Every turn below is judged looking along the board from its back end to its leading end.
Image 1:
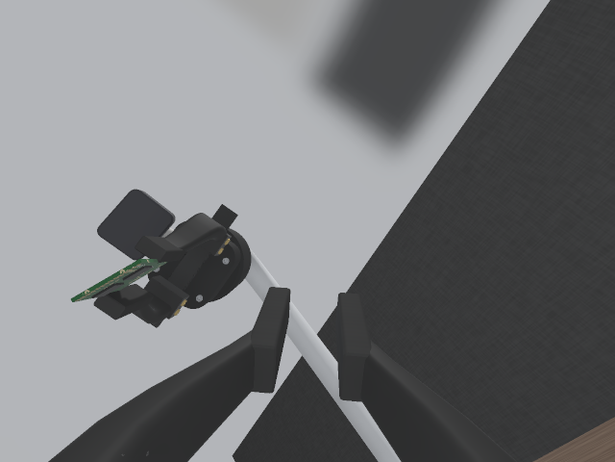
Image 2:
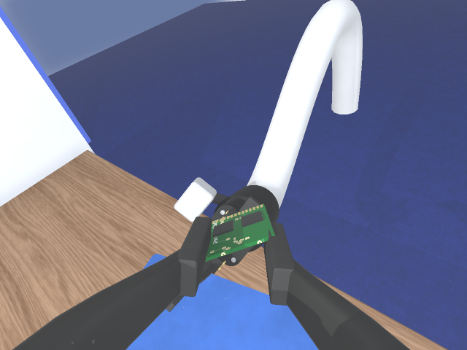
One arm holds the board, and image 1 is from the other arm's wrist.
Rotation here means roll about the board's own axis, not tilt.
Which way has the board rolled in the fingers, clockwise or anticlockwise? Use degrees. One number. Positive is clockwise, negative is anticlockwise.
-24
